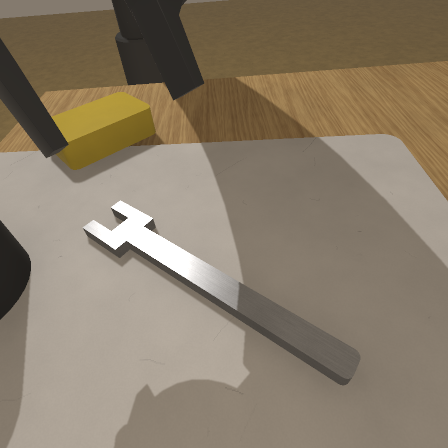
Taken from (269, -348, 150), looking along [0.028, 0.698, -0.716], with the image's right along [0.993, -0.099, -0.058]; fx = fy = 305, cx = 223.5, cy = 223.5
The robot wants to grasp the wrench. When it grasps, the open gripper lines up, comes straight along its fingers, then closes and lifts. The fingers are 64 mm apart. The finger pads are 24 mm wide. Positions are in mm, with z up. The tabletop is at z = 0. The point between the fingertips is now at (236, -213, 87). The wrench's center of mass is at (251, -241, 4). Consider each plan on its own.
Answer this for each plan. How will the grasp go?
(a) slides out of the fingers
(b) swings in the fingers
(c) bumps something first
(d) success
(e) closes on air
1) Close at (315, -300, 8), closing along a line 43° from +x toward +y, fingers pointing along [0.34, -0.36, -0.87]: d
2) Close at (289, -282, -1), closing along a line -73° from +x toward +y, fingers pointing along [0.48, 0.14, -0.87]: c
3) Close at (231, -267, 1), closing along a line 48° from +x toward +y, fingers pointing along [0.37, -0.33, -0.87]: c
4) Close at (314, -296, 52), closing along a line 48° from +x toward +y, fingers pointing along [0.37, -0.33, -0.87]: e
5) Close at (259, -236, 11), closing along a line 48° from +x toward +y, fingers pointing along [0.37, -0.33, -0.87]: d
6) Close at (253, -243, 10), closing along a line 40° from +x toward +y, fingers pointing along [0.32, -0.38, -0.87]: d
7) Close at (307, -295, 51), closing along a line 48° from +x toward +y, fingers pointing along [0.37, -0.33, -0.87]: e
